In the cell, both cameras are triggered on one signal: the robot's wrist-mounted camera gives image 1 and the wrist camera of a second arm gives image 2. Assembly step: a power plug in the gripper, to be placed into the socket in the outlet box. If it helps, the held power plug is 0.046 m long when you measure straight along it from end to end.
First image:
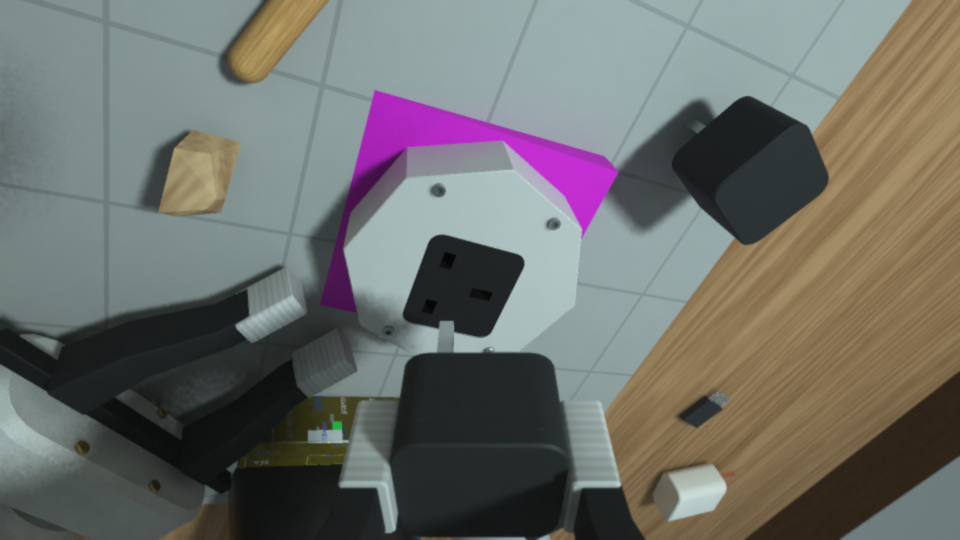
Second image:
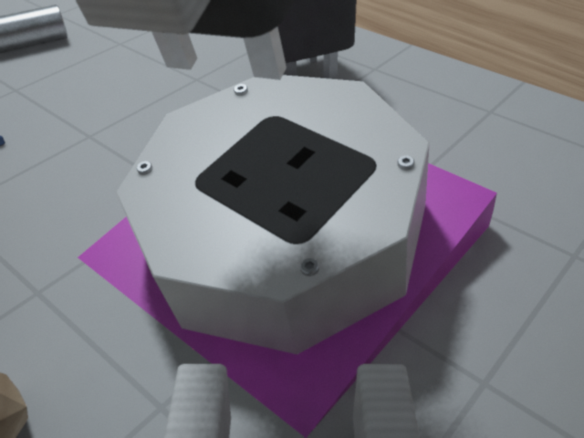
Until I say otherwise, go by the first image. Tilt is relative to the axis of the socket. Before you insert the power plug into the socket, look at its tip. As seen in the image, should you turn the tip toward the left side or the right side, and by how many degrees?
The left side, 6 degrees

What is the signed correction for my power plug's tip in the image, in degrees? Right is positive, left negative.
-6°

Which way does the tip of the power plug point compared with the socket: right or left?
Right

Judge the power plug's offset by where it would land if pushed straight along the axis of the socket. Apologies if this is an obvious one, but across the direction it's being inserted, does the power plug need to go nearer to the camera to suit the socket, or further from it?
further

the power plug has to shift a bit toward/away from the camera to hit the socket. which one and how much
away, 5 mm

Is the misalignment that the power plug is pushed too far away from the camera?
No

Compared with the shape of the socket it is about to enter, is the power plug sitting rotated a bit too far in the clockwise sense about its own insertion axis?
No

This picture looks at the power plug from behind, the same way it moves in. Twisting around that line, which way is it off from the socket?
Counterclockwise.

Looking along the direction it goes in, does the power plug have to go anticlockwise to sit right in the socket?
No

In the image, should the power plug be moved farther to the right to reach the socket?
No

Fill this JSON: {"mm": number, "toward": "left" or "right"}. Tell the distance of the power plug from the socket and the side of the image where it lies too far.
{"mm": 3, "toward": "right"}
